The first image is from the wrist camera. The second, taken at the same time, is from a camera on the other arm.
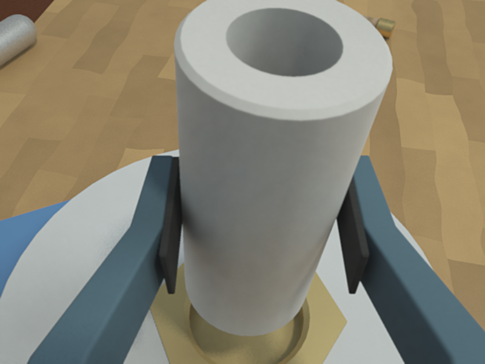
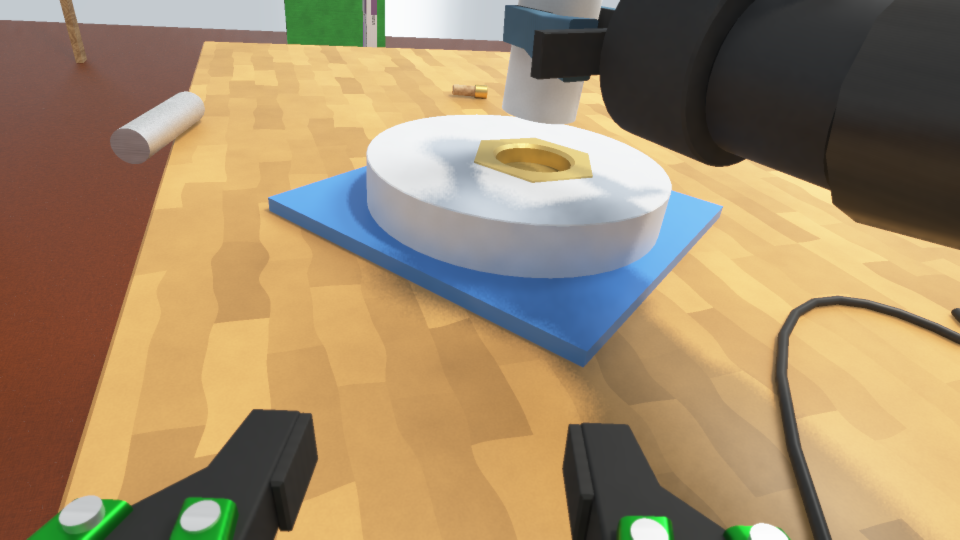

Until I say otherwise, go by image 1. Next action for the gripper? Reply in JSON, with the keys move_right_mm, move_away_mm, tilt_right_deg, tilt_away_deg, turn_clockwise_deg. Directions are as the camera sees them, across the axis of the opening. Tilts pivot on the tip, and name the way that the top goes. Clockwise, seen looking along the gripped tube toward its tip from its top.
{"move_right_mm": 1.1, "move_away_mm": 0.0, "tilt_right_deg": -2, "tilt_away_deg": 1, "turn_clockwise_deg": 0}

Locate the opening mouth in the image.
x=246, y=311

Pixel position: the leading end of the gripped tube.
x=246, y=276

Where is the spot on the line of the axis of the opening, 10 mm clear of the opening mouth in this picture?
x=248, y=298

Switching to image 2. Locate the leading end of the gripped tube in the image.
x=538, y=112

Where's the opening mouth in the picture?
x=533, y=157

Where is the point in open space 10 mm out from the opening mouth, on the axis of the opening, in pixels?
x=536, y=139

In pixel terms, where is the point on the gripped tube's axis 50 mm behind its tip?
x=558, y=11

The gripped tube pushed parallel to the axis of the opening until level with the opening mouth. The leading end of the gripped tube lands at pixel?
x=532, y=157

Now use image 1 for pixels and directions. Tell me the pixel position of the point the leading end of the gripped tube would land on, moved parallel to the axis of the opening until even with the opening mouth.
x=243, y=310
